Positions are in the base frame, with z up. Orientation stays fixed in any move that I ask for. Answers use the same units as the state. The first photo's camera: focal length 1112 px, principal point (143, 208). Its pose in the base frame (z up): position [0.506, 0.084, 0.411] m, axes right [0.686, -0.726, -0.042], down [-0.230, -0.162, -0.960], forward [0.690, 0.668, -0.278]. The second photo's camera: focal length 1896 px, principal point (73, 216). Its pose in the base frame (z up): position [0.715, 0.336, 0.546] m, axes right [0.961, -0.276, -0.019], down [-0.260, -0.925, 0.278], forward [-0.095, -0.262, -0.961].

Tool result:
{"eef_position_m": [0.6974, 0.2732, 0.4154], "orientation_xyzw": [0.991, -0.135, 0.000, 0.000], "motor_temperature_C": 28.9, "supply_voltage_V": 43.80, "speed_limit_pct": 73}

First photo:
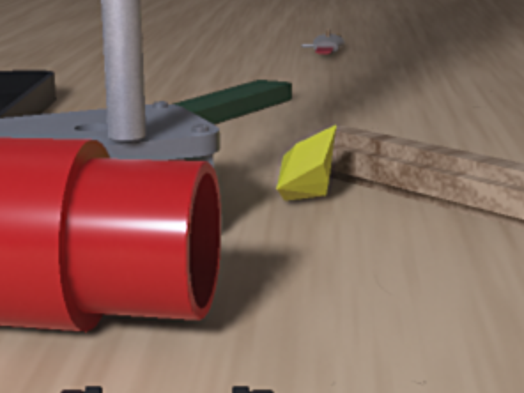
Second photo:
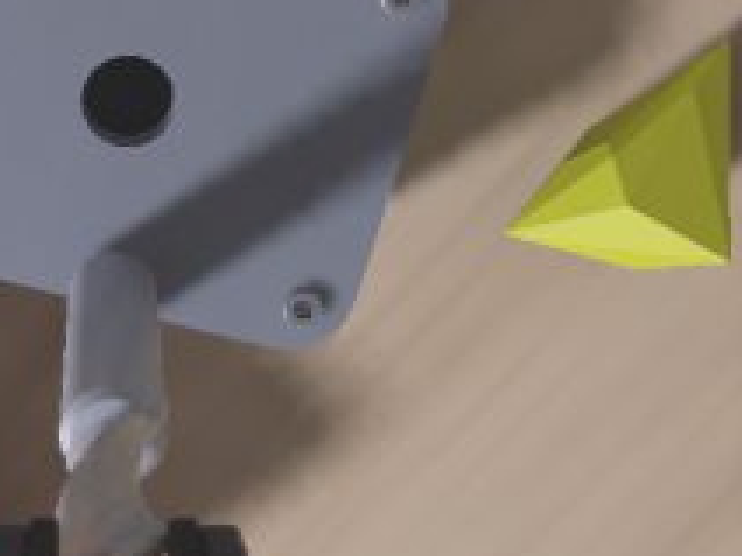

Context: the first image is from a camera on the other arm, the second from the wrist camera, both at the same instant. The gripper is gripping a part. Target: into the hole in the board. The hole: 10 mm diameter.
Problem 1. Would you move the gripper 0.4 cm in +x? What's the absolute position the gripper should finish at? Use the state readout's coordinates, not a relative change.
[0.7014, 0.2732, 0.4154]
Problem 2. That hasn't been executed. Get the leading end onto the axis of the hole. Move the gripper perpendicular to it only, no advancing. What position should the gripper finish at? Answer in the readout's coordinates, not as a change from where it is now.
[0.7046, 0.2929, 0.4154]
